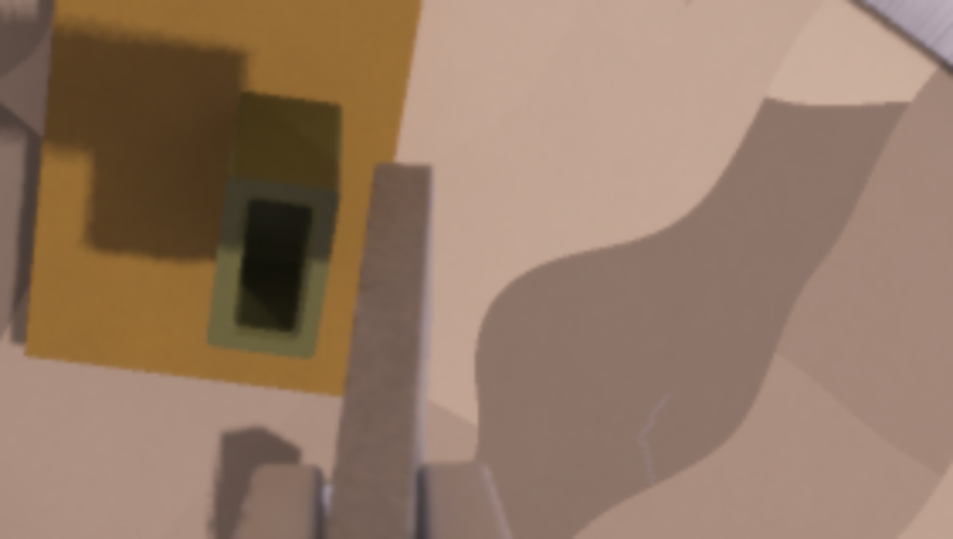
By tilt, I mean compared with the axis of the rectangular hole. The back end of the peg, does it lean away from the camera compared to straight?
No
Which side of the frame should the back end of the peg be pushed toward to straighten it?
Right
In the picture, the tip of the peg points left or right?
right
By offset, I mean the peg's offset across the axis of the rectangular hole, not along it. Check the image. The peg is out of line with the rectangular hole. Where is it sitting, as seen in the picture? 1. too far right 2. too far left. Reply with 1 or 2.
1
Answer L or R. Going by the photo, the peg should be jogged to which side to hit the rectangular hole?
L
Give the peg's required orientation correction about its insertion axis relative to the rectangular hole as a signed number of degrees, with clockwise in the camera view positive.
9°
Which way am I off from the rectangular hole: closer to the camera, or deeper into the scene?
Closer to the camera.
